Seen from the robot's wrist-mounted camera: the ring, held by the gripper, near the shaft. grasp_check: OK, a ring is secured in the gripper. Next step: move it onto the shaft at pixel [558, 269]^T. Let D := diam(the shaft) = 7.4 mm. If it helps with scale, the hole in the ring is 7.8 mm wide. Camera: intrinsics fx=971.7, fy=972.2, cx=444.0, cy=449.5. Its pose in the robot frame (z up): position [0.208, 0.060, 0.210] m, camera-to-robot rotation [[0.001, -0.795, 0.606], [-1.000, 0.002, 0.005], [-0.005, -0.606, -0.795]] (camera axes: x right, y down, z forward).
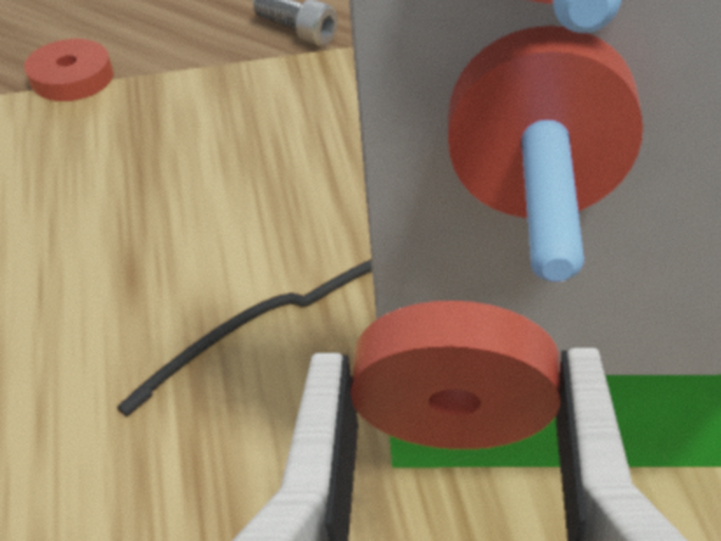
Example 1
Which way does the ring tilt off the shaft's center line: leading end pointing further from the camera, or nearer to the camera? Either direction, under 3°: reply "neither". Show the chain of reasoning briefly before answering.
If it were straight, the ring would be seen about 47° from end-on
It's seen about 58° from end-on
Its rear end leans 58 - 47 = 11° further from the camera, so its leading end points nearer to the camera
So: nearer

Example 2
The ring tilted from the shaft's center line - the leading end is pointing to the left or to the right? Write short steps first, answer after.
Leading end at [457, 359]
10 mm back along its center line: [454, 417]
If it were straight, that would be at [457, 409]
The difference has a component of 4.4 px to the left
At about 6.81 px/mm, that's 4.4 / 6.81 = 0.6 mm
Its rear end leans asin(0.6 / 10) = 3° that way, so its leading end points to the right
So: right

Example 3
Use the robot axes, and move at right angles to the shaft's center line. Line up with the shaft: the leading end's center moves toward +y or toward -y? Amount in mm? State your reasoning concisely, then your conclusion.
Move to the right ≈ 15.5 mm, along [0.00, -1.00, 0.08]
Move further from the camera ≈ -13.9 mm, along [0.00, -0.08, -1.00]
y: 15.5 × -1.0 + -13.9 × -0.08 = -14.4 mm
So: 14.4 mm -y

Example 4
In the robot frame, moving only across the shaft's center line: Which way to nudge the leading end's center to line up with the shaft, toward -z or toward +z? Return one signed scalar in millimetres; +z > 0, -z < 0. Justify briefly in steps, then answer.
Move to the right ≈ 15.5 mm, along [0.00, -1.00, 0.08]
Move further from the camera ≈ -13.9 mm, along [0.00, -0.08, -1.00]
z: 15.5 × 0.08 + -13.9 × -1.0 = 15.1 mm
So: 15.1

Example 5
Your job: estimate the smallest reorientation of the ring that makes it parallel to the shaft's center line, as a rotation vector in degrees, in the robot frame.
[0, 11, 3]

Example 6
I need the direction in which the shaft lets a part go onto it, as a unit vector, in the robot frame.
[1.00, 0.00, 0.00]

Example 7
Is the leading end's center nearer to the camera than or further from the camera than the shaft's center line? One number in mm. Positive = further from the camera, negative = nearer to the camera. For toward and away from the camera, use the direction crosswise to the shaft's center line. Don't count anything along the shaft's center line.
13.9

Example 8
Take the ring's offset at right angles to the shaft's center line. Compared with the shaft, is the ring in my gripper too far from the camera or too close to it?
It's too far from the camera.

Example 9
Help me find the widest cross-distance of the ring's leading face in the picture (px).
204

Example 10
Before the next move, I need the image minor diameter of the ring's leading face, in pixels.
108

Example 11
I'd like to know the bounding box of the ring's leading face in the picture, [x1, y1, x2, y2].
[355, 300, 559, 408]

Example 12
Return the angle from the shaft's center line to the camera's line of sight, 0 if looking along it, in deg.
43

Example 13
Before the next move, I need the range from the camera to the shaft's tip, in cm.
14.1 cm

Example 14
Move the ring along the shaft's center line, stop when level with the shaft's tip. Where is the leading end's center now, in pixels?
[456, 344]
